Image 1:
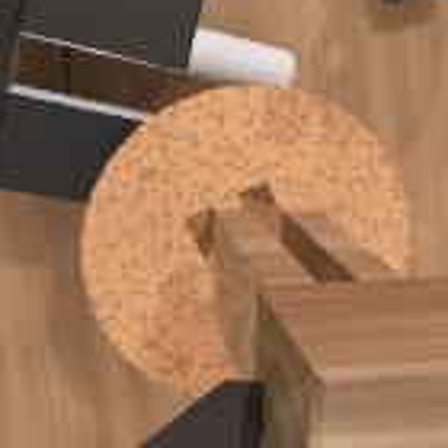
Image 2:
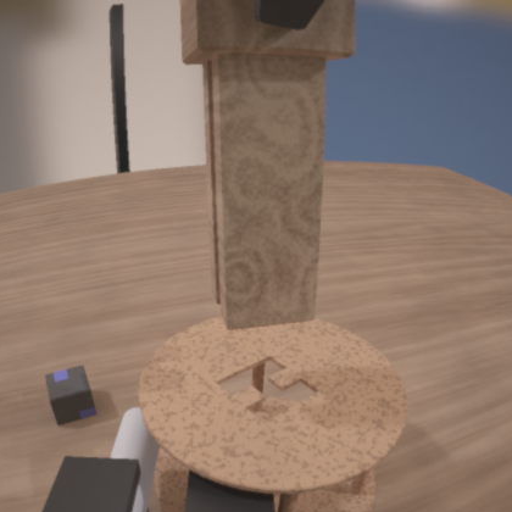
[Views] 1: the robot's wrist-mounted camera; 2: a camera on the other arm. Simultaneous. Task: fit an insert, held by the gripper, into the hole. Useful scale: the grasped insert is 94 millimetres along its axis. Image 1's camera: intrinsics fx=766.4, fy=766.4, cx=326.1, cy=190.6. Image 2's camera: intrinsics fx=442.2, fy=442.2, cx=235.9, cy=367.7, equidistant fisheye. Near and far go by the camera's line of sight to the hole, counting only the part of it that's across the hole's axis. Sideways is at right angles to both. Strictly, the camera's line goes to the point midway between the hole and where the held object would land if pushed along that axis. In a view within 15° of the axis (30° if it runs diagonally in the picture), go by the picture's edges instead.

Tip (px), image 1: (263, 258)
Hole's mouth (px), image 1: (244, 238)
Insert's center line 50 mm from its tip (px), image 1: (330, 345)
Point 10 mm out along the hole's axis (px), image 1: (249, 250)
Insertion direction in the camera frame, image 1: [-0.24, -0.22, 0.95]
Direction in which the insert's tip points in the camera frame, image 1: [-0.29, -0.20, 0.94]
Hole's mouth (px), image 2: (267, 386)
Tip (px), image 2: (260, 307)
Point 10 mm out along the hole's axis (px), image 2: (269, 360)
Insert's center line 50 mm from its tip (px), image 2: (260, 119)
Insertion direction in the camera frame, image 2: [-0.02, 0.79, 0.61]
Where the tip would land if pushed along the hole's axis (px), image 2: (255, 386)
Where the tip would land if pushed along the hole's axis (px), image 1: (246, 225)
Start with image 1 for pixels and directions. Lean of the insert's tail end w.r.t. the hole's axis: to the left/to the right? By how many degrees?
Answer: Right, 4°
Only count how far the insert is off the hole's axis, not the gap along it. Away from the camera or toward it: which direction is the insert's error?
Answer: Toward the camera.
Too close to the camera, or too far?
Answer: Too close.
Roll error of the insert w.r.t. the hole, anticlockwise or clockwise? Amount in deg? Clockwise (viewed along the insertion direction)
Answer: Clockwise, 27°
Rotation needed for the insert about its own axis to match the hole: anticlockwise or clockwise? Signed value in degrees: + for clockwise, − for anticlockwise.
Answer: -27
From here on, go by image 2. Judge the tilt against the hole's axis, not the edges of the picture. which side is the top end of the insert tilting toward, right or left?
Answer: left
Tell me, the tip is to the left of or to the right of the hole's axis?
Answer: Left
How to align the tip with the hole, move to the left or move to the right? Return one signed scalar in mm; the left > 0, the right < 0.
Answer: -3.5
